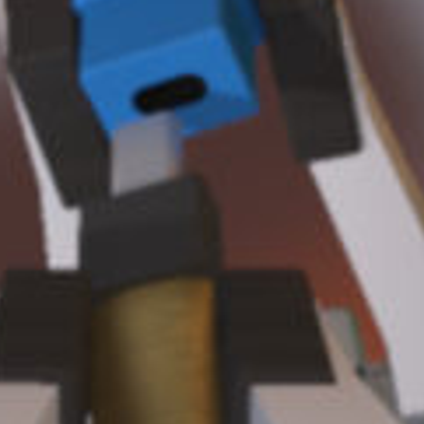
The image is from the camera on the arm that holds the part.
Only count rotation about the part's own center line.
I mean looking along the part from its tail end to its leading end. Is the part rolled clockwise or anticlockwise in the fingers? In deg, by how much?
Anticlockwise, 21.0°
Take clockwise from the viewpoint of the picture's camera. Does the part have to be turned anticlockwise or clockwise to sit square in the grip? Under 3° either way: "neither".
Clockwise
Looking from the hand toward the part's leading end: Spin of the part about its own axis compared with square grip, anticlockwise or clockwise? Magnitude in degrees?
Anticlockwise, 21.0°
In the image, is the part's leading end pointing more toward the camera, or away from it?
Away
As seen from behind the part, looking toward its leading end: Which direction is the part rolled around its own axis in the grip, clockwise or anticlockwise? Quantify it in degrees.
Anticlockwise, 21.0°
